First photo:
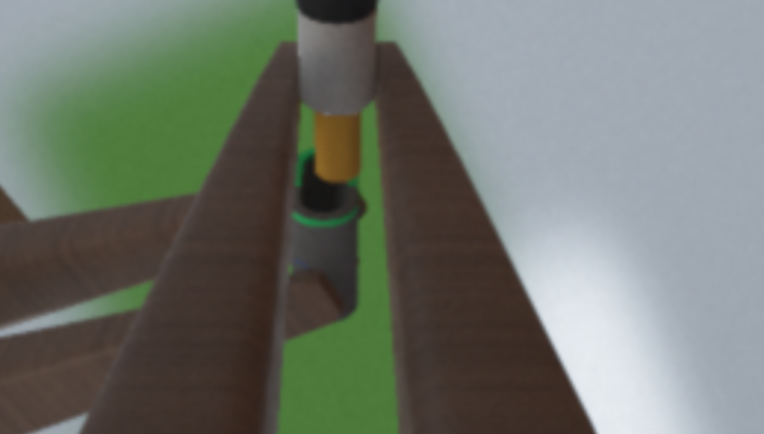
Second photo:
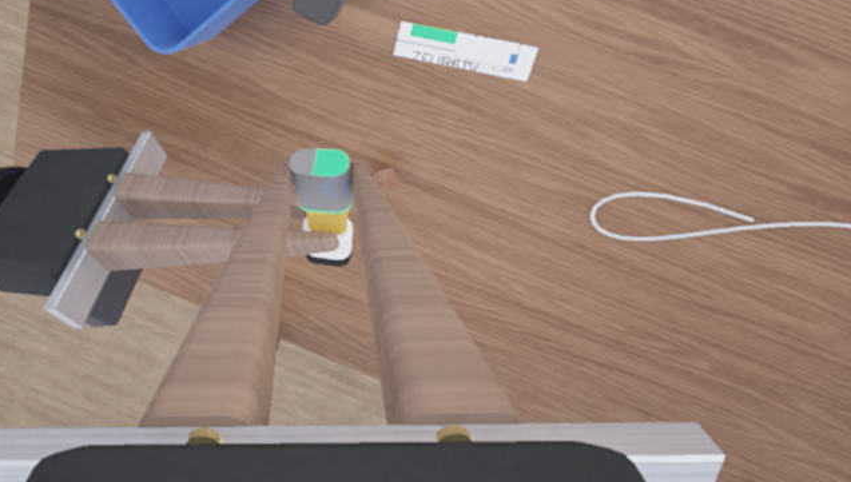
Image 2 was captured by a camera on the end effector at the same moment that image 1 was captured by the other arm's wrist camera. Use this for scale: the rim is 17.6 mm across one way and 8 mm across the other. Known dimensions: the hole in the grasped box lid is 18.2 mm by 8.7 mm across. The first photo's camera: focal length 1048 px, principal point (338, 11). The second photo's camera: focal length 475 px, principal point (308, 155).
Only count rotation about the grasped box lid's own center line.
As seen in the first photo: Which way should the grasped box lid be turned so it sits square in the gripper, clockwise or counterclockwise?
Clockwise

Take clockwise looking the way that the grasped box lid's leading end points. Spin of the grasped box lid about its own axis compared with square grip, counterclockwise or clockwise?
Clockwise

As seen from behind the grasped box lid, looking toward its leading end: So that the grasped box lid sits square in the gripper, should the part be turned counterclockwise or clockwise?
Counterclockwise

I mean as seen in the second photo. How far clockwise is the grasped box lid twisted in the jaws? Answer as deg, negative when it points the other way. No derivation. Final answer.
9.8
